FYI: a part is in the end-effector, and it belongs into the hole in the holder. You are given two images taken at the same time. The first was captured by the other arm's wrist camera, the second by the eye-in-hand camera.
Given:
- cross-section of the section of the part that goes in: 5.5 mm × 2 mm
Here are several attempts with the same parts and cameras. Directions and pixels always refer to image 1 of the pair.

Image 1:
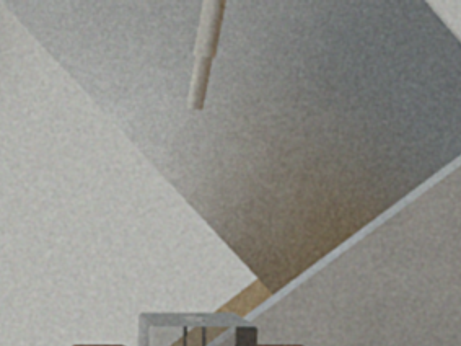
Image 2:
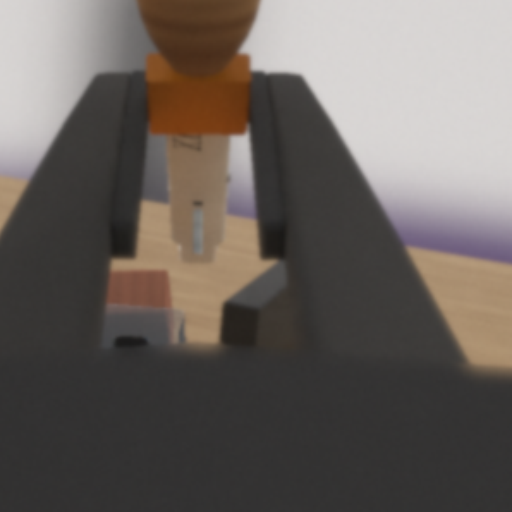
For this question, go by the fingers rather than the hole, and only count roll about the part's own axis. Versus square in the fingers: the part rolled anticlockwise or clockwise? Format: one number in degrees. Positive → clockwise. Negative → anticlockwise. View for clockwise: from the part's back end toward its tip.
0
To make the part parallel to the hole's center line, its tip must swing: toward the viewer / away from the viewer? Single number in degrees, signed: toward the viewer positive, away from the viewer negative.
7
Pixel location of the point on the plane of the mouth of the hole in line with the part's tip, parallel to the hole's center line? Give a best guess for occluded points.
(189,313)

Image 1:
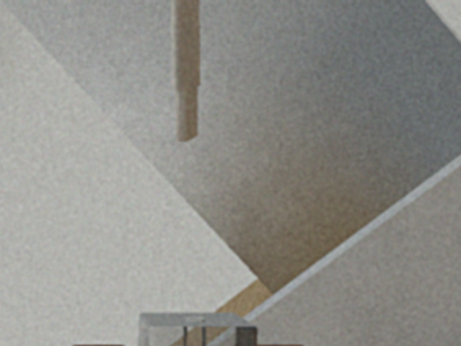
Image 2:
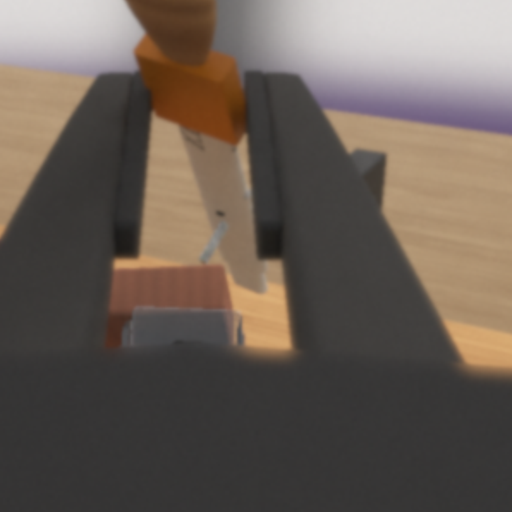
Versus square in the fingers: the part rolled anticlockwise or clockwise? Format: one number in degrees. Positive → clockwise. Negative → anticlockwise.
29
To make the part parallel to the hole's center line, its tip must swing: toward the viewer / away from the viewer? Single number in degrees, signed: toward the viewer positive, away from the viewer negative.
15
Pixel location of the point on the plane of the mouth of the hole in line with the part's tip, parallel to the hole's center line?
(182,313)

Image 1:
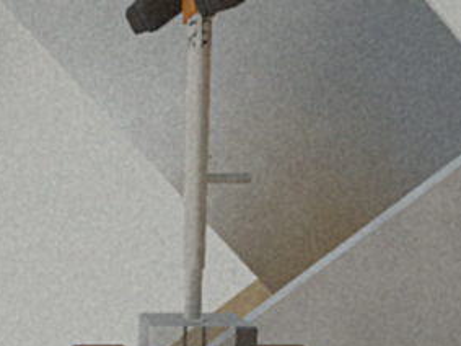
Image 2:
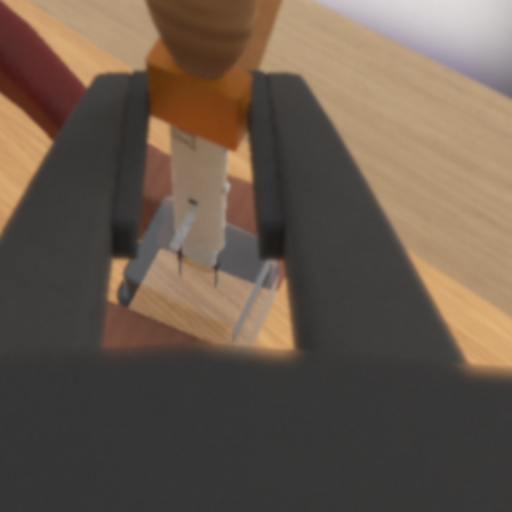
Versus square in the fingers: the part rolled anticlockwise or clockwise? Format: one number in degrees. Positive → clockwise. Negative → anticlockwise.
26
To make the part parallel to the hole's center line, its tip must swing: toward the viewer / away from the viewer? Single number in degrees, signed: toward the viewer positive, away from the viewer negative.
0
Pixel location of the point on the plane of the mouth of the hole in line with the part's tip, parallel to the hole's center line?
(192,318)

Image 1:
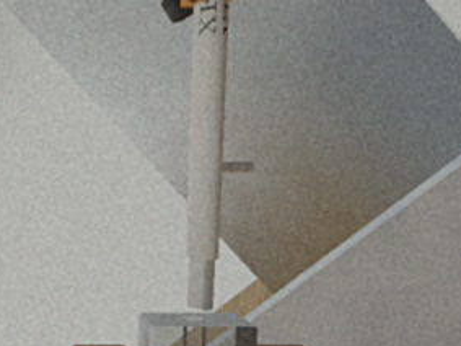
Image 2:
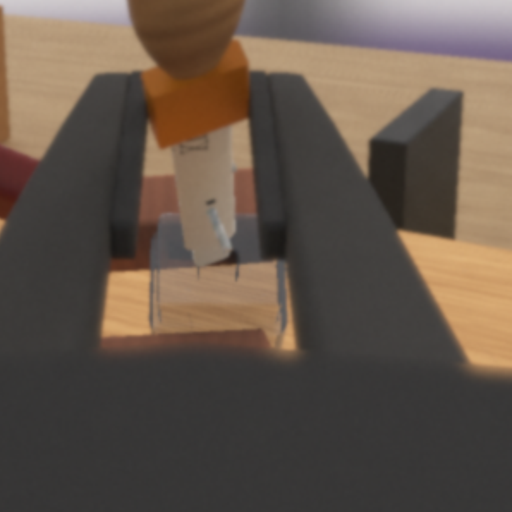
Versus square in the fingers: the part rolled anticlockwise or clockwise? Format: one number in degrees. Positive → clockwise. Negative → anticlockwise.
-21
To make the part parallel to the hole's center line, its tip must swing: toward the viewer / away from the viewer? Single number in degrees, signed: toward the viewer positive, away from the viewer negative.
3
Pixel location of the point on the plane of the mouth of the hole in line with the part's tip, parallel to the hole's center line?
(199,319)

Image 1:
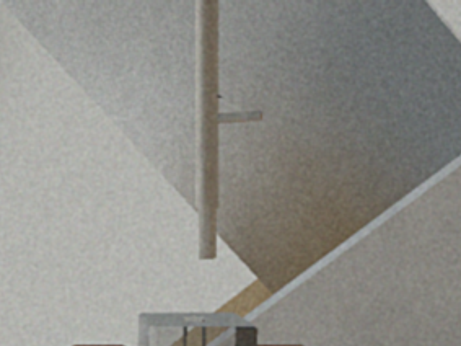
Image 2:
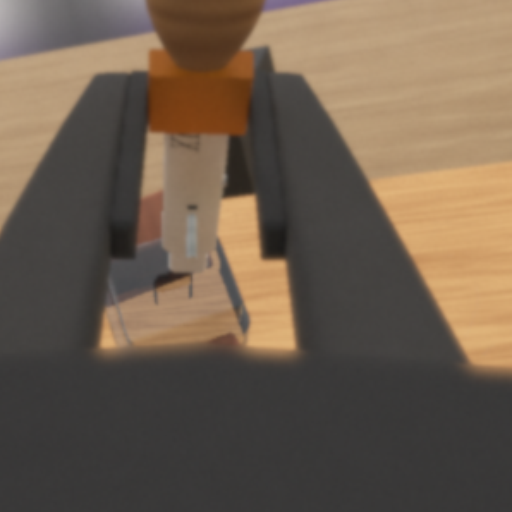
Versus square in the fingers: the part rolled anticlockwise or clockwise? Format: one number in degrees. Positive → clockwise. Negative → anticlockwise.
0
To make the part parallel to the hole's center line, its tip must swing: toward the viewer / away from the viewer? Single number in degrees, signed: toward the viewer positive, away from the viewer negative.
-2
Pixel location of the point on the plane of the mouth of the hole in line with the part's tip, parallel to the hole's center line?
(205,317)
